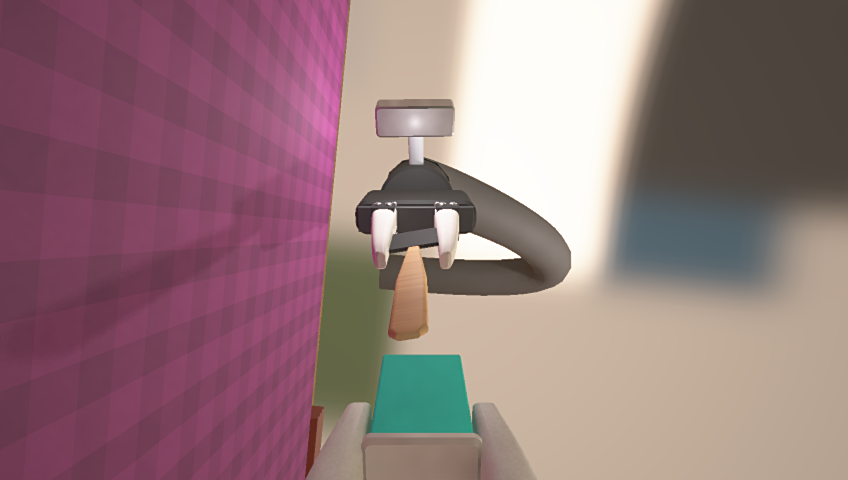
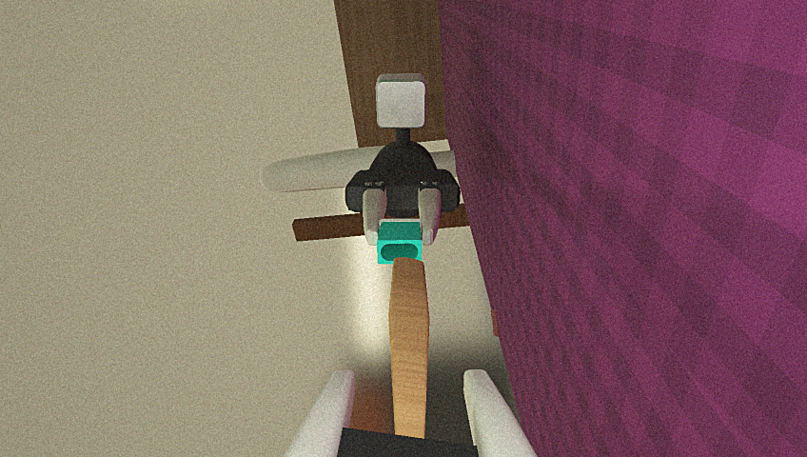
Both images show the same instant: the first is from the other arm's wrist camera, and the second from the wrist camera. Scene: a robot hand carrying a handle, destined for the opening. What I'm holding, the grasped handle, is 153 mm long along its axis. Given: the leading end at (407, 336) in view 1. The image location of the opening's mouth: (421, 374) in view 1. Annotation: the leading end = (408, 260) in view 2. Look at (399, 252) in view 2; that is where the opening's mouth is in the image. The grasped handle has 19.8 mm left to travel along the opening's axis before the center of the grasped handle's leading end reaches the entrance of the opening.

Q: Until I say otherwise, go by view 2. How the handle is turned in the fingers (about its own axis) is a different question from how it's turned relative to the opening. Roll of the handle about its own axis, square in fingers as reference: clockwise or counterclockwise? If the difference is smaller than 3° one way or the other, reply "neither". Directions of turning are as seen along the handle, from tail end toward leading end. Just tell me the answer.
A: clockwise
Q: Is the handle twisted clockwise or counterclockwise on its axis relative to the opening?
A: clockwise
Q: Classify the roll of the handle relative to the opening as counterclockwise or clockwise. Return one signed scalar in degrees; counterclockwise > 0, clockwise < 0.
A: -9
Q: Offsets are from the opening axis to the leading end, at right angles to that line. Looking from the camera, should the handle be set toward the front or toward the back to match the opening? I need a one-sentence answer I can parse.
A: It should be set toward the back.
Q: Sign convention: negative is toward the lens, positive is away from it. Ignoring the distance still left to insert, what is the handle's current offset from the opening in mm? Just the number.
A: -2.9
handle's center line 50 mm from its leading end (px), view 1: (411, 285)
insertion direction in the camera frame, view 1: [0.00, 0.26, -0.97]
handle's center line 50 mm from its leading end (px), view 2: (408, 308)
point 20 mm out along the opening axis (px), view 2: (398, 266)
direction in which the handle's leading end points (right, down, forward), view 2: [0.01, -0.29, 0.96]
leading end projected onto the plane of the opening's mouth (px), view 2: (408, 247)
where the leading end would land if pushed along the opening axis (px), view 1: (405, 366)
